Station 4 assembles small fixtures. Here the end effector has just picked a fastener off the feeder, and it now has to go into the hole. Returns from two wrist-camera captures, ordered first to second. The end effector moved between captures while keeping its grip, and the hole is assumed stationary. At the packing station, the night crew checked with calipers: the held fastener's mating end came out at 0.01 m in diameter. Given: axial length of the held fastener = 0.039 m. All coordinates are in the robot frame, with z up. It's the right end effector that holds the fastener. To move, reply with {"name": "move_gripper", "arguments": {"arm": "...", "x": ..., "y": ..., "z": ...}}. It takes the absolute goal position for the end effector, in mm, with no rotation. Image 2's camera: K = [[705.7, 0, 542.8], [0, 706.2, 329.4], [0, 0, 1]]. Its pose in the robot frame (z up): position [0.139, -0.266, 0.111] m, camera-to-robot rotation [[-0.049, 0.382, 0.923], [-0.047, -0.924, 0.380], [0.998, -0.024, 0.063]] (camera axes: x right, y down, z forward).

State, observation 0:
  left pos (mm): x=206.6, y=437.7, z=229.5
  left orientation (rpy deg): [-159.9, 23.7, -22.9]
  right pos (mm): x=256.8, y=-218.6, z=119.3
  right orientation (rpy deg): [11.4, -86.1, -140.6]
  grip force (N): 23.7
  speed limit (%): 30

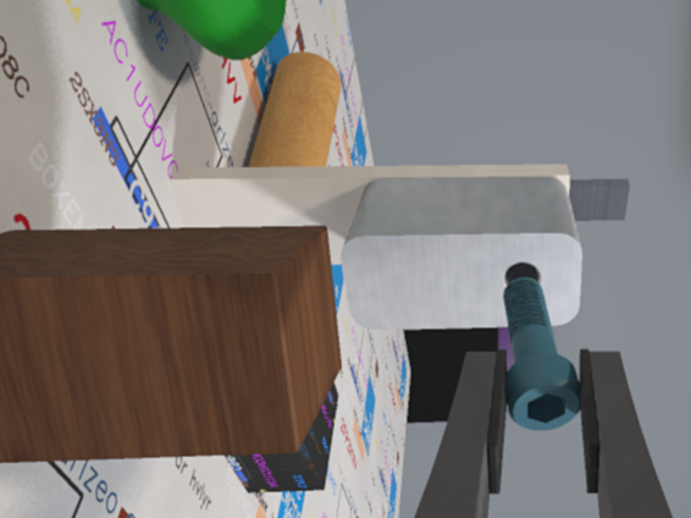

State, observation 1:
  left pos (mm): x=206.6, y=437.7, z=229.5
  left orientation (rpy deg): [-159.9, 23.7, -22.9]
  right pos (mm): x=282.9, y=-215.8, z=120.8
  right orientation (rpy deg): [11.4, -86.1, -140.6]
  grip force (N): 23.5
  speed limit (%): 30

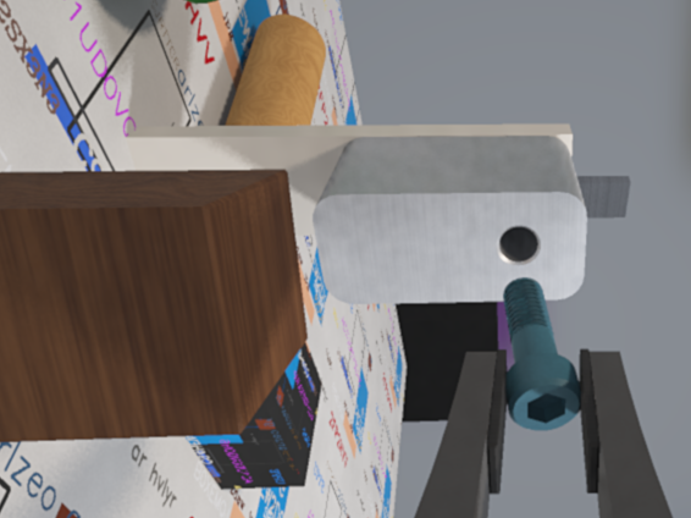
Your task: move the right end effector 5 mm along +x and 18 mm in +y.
{"name": "move_gripper", "arguments": {"arm": "right", "x": 287.9, "y": -197.8, "z": 120.8}}

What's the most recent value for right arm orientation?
[11.4, -86.1, -140.6]

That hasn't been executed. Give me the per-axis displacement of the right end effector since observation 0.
x=26.1, y=2.8, z=1.5

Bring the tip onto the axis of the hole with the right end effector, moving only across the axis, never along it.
{"name": "move_gripper", "arguments": {"arm": "right", "x": 282.9, "y": -215.8, "z": 120.7}}
